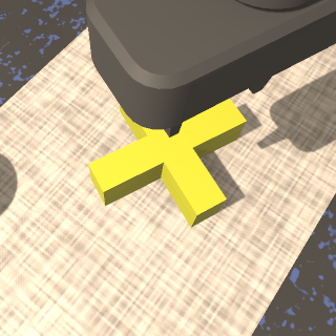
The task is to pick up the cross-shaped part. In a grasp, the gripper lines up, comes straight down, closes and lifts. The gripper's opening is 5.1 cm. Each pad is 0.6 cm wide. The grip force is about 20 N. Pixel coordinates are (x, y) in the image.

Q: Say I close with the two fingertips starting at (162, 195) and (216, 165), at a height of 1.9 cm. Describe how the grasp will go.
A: It's held firmly, and lifts cleanly.
